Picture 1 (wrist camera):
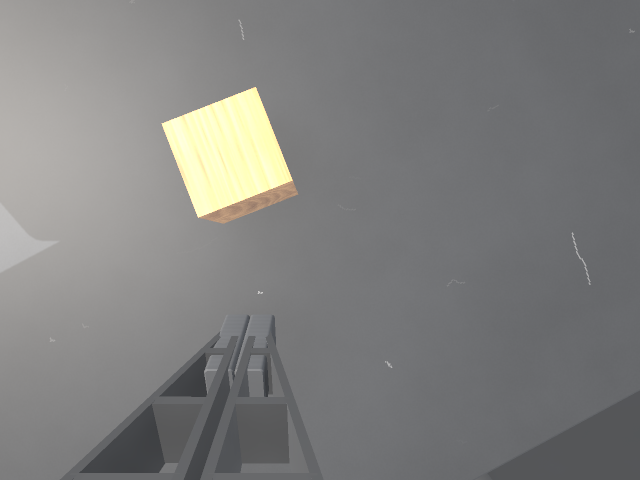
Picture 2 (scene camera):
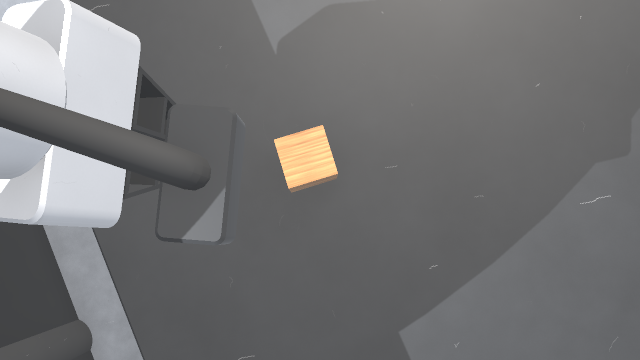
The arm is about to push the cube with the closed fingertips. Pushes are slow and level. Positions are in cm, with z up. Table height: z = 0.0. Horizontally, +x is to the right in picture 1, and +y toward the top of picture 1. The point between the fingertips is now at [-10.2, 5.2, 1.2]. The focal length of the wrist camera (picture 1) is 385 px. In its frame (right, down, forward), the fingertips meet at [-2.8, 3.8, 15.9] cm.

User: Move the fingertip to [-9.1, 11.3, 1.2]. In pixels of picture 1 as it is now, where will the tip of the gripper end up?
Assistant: [278, 183]

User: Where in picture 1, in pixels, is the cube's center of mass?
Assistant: [237, 163]

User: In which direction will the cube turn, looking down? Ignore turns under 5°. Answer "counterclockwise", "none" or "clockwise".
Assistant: counterclockwise

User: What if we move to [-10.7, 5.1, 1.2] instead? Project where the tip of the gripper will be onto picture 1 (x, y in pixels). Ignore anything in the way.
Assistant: [238, 332]

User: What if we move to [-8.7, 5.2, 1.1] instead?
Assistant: [287, 330]

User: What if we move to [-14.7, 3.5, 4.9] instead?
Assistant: [88, 409]
